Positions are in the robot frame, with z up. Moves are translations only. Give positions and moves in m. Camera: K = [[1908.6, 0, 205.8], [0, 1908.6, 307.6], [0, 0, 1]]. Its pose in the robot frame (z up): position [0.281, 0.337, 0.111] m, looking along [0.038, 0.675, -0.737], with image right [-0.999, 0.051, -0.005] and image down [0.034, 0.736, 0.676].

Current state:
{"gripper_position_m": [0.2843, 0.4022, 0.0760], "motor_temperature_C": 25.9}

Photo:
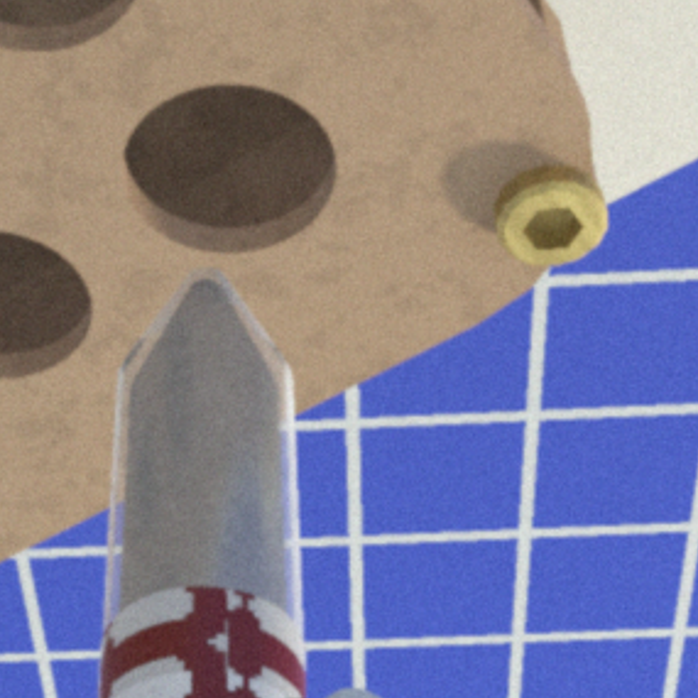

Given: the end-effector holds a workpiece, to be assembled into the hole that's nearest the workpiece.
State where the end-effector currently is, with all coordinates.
[0.2843, 0.4022, 0.0760]

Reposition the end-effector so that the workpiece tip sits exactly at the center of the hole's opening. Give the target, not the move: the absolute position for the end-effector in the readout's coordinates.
[0.2831, 0.4033, 0.0655]

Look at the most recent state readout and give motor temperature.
25.9 C

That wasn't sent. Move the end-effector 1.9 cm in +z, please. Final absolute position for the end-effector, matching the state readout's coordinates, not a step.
[0.2843, 0.4022, 0.0950]
